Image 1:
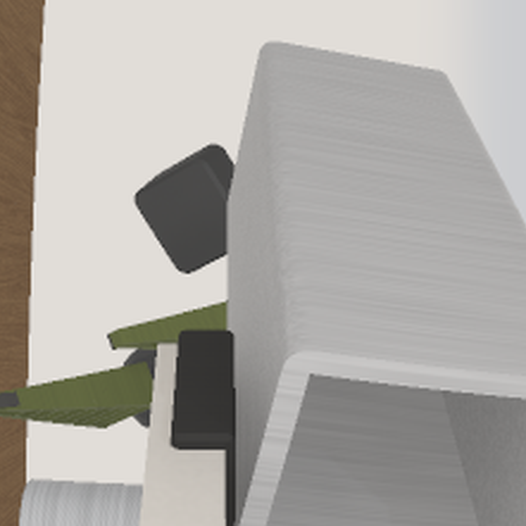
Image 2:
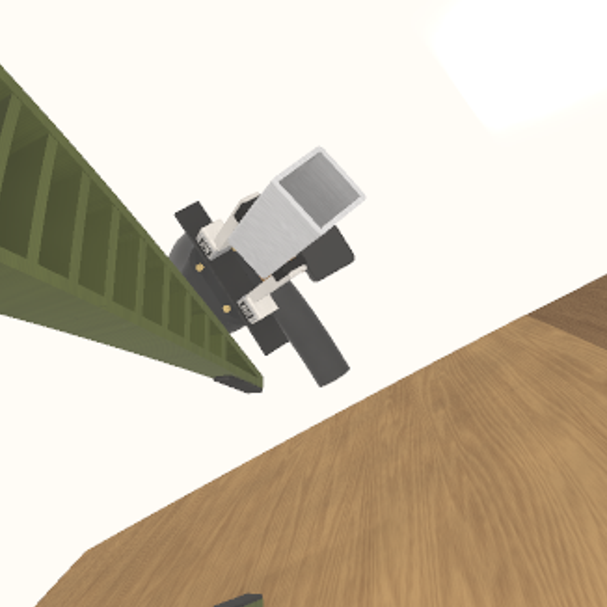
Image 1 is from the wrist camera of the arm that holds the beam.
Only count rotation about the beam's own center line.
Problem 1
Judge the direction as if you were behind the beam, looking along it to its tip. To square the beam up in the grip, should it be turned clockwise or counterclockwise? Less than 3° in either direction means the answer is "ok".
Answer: Counterclockwise
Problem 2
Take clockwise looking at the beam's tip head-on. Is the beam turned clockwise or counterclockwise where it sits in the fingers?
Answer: Counterclockwise
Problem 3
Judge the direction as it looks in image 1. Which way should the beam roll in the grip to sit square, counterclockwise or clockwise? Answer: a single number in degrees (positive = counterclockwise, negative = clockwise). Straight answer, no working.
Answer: 11
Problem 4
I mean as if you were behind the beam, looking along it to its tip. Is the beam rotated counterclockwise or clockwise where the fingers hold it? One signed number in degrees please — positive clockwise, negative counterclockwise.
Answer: 11
